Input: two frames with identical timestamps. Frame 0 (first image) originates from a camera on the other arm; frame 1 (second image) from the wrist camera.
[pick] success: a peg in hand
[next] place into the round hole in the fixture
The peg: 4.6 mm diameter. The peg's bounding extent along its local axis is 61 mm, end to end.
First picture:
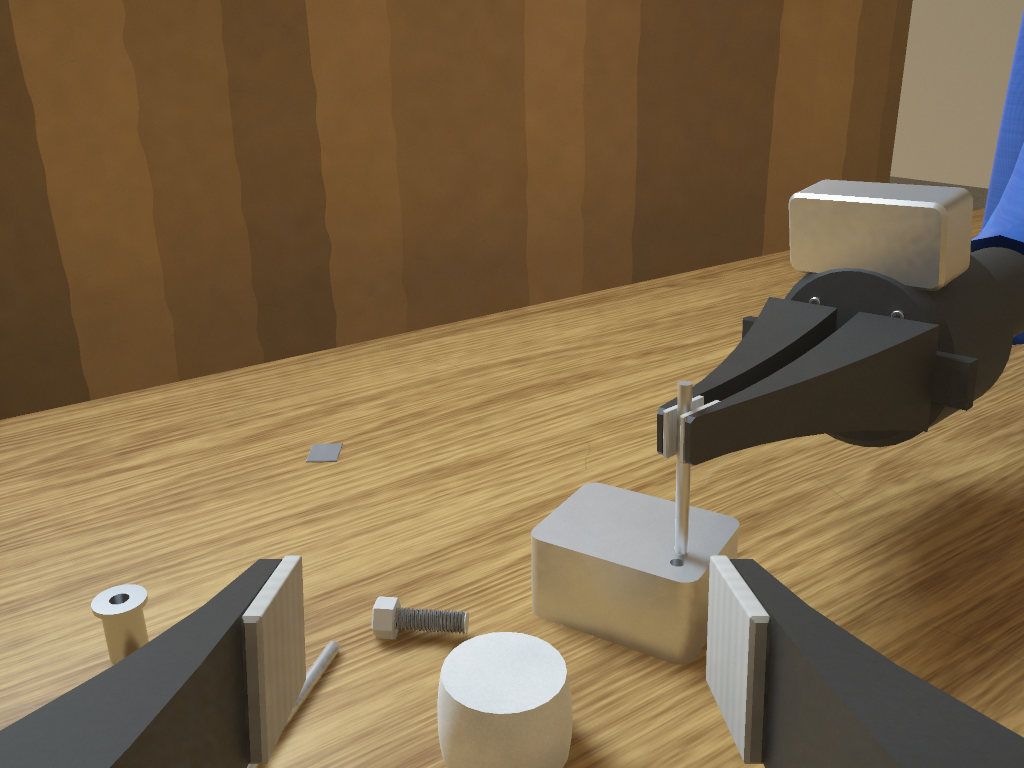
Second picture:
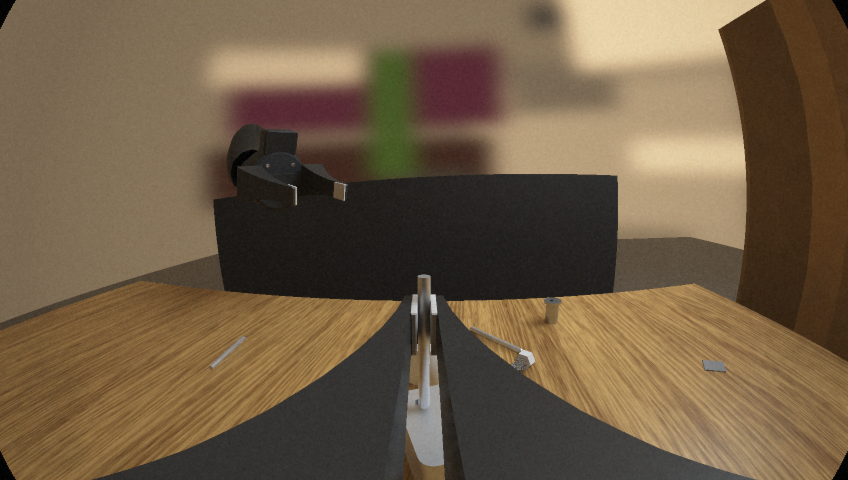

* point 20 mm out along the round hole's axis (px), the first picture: [680, 509]
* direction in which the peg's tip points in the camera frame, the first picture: [0.04, 0.95, 0.32]
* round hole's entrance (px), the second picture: [419, 402]
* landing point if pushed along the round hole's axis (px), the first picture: [681, 555]

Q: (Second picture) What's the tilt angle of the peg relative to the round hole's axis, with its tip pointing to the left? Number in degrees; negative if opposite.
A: 3

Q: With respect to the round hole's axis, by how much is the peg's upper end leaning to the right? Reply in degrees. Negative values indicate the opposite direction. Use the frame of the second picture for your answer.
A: 3
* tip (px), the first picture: [681, 554]

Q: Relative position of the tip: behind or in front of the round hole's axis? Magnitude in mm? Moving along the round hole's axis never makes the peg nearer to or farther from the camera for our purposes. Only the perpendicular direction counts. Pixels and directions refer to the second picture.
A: 4.8 mm in front

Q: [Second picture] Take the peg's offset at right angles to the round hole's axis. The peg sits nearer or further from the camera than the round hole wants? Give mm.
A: Nearer, 4.8 mm.
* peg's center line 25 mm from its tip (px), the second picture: [423, 362]
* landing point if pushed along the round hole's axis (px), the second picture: [424, 408]
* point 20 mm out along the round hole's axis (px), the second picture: [417, 366]
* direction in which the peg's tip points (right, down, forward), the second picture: [0.00, 0.99, 0.15]
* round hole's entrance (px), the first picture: [677, 562]

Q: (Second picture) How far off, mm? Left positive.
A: -1.7 mm

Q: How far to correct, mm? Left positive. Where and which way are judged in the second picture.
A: 1.7 mm
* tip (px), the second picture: [423, 408]

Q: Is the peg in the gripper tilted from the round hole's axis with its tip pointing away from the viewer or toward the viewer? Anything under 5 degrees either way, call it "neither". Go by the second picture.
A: neither
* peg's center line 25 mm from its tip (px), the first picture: [682, 487]
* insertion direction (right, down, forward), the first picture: [0.02, 0.93, 0.36]

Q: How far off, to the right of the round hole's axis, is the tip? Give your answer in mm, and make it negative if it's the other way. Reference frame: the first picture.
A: 1.3
